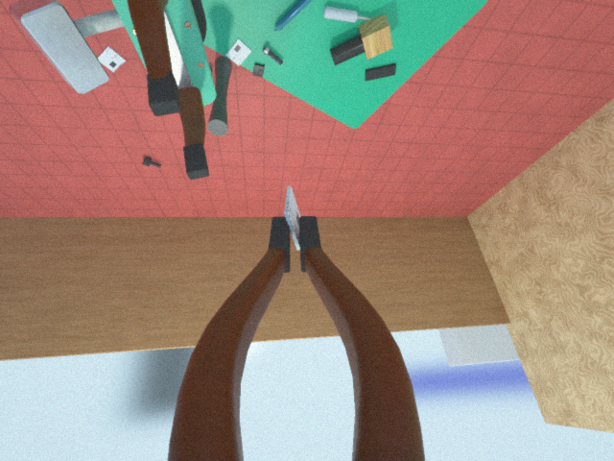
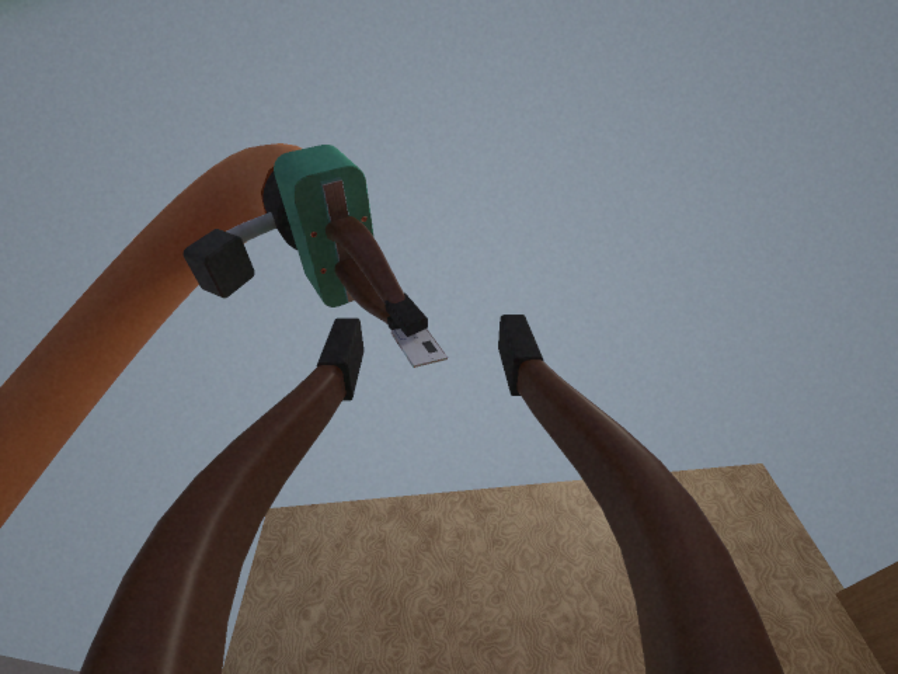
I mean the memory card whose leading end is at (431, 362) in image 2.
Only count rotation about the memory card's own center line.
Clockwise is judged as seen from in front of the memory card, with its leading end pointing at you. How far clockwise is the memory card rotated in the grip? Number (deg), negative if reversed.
15.1

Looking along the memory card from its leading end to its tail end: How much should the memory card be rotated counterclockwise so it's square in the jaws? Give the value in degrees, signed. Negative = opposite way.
15.1

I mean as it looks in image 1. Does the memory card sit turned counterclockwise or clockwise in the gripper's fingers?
Counterclockwise

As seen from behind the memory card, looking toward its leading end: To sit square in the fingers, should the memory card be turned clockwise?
Yes
